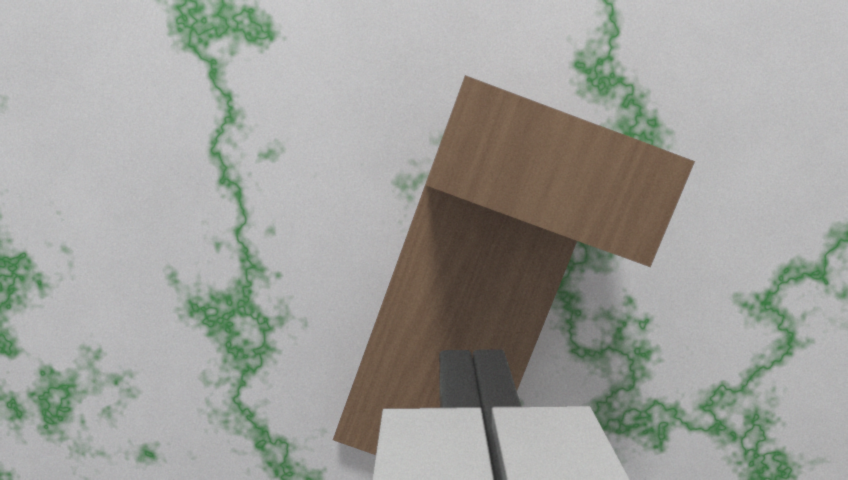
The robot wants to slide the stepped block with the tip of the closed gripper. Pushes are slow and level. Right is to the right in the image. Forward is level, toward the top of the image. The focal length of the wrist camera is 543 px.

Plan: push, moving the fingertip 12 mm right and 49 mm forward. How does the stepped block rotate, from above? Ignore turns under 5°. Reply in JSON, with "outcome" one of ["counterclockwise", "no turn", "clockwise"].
{"outcome": "no turn"}

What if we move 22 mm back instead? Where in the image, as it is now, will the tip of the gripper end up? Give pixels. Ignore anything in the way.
[472, 464]
